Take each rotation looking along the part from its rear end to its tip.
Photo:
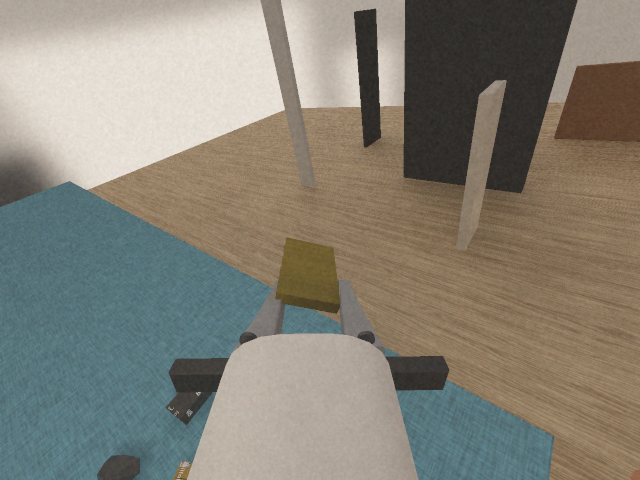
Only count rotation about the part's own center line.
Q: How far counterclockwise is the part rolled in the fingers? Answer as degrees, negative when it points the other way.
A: -15.5
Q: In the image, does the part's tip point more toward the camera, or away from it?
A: away
